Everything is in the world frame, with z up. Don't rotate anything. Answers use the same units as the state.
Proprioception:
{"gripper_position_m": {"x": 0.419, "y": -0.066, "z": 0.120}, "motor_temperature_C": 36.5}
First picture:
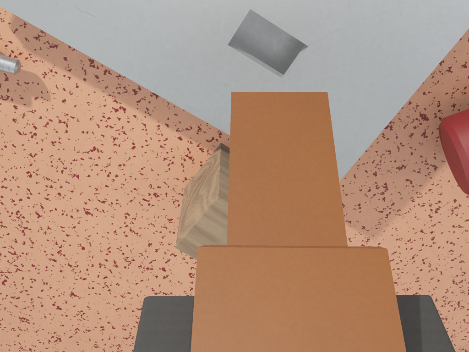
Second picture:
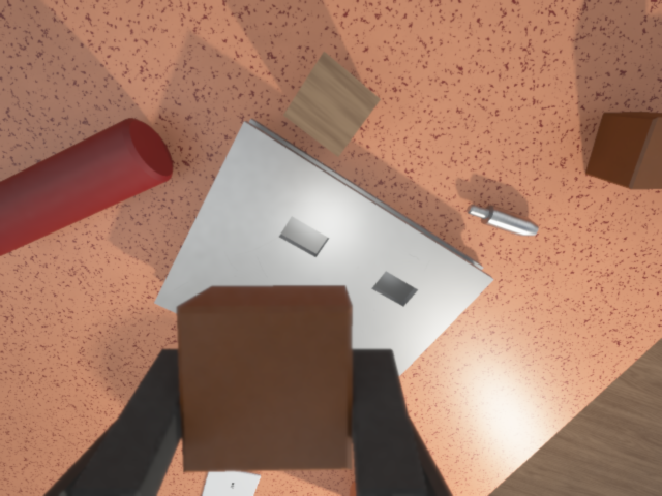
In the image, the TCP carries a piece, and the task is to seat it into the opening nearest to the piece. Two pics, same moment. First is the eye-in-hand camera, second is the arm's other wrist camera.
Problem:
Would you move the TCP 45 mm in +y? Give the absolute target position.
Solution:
{"x": 0.419, "y": -0.021, "z": 0.120}
